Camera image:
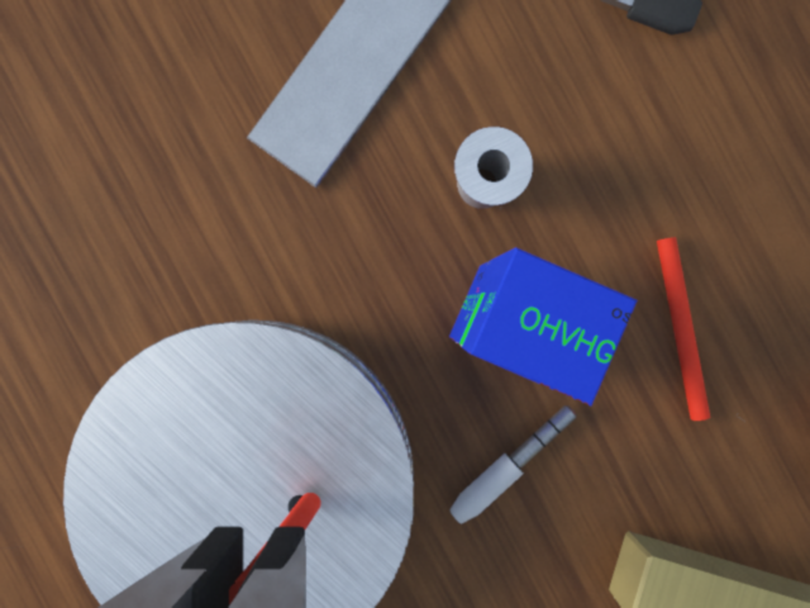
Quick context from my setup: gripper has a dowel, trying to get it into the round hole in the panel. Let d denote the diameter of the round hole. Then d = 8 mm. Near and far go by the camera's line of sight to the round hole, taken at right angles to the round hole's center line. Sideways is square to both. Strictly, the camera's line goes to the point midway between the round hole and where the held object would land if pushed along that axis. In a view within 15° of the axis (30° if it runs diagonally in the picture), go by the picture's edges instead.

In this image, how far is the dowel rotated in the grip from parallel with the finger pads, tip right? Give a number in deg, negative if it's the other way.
+3.5
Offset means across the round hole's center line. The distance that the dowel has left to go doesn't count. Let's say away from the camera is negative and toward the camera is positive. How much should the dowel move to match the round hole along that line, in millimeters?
-4.0 mm
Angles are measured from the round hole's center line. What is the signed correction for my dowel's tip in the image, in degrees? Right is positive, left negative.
-3.6°
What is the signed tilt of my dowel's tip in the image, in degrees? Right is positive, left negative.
3.6°
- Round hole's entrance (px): (299, 506)
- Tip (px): (310, 503)
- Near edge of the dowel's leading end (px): (315, 493)
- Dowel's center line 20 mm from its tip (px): (296, 522)
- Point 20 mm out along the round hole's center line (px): (288, 528)
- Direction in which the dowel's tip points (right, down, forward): [0.06, 0.02, 1.00]
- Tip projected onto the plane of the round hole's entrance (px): (312, 499)
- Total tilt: 3.7°
